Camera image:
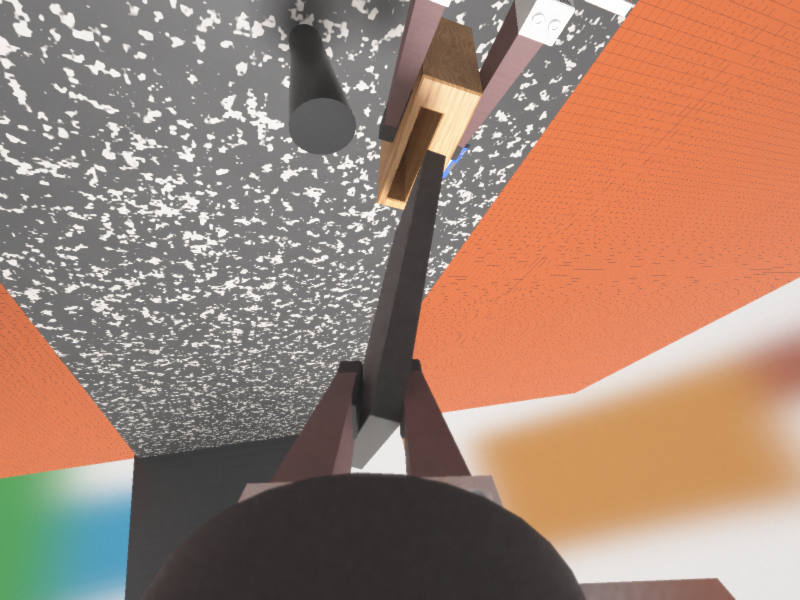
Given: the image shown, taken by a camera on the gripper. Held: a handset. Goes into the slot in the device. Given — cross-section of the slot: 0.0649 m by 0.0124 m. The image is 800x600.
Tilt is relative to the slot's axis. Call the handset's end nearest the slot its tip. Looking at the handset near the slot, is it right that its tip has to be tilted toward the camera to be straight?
Yes
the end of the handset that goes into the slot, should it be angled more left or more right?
left
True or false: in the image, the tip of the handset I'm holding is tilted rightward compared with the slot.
True
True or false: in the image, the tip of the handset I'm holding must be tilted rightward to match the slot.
False
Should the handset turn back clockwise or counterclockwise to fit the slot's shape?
clockwise
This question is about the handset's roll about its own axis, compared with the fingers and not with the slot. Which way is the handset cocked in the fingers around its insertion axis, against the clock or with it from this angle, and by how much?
With the clock, 15°
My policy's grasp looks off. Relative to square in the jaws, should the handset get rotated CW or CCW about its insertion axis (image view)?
CCW
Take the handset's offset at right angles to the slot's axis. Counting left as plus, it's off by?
-3.2 mm
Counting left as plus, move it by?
3.2 mm
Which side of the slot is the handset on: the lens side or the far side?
the far side
